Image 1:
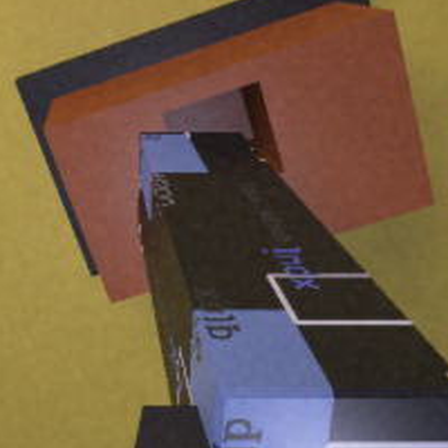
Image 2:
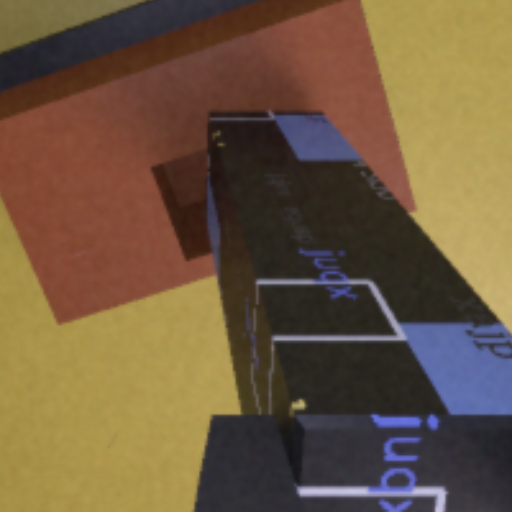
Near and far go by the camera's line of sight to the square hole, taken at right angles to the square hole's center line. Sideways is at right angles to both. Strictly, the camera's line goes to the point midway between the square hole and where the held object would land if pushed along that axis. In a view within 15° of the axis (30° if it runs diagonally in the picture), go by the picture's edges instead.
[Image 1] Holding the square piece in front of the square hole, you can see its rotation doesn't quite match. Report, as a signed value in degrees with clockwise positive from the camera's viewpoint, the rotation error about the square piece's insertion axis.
+19.5 degrees
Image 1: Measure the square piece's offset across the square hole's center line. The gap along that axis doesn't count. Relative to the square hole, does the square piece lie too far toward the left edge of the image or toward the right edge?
It lies too far toward the left edge.
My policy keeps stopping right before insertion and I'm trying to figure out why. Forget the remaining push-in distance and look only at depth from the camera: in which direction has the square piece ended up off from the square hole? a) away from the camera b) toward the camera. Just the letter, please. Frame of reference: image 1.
a
